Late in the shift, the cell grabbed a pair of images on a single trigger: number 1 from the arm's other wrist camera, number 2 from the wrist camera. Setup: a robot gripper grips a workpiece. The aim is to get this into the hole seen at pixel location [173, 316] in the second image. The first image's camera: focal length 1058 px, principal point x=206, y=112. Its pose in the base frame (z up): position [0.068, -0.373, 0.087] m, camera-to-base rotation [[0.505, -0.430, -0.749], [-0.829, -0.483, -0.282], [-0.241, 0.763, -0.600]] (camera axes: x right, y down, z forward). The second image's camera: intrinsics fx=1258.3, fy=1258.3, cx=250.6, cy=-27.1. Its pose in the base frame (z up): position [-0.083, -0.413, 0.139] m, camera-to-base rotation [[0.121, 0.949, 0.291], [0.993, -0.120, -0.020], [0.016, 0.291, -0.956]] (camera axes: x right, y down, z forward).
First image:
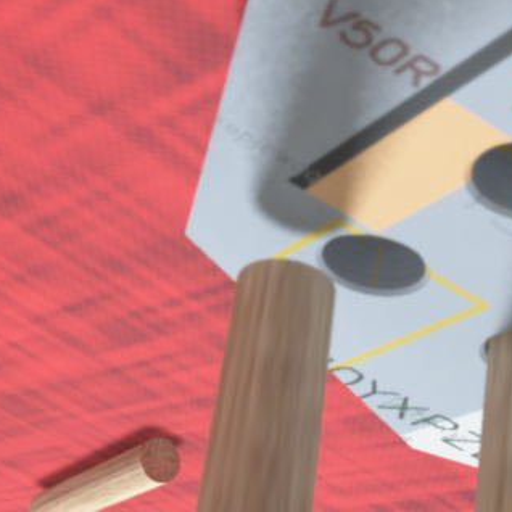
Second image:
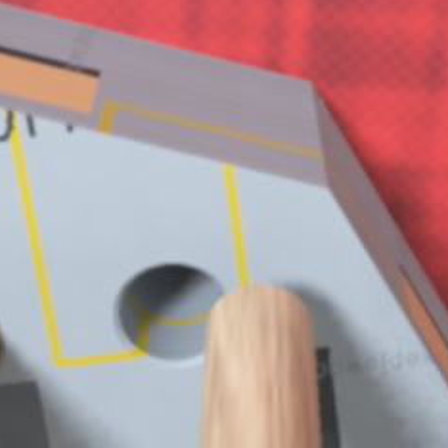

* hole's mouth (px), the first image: x=372, y=266
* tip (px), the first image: x=286, y=287
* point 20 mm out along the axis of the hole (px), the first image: x=341, y=445
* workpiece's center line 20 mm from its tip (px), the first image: x=258, y=477
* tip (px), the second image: x=259, y=328
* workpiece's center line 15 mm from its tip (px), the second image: x=260, y=442
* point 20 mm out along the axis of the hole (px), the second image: x=163, y=445
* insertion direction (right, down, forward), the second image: [-0.02, -0.29, 0.96]
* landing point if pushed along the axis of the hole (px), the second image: x=258, y=292
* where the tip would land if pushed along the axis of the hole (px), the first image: x=298, y=234
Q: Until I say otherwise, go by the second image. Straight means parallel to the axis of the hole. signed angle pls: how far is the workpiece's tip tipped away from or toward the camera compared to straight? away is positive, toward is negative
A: -5°
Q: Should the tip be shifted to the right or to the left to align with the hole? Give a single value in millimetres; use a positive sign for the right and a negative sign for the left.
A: -8
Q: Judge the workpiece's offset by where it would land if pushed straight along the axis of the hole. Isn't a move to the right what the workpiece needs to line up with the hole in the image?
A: No
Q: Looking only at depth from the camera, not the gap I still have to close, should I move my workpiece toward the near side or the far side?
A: Toward the far side.
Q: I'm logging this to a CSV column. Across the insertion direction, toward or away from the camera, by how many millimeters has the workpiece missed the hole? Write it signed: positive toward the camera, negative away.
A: 3
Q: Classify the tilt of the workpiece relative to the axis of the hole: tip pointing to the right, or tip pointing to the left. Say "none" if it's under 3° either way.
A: none
